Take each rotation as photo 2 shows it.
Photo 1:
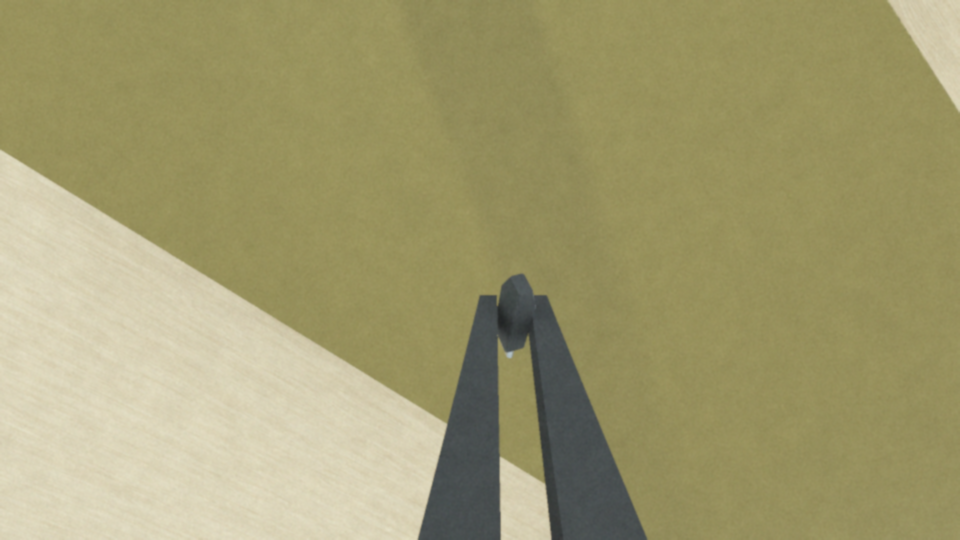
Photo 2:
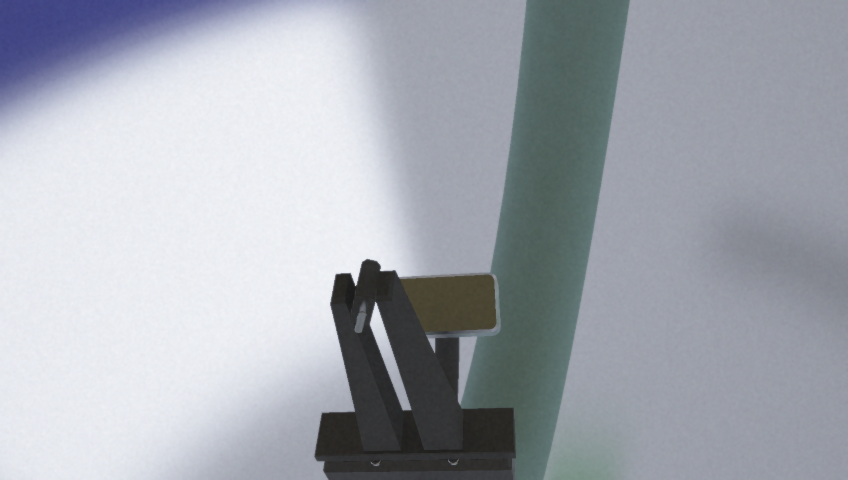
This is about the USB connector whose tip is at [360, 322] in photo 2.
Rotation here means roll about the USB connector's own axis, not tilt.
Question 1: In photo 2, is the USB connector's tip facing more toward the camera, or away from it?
toward
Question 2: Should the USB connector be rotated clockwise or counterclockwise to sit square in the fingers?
counterclockwise
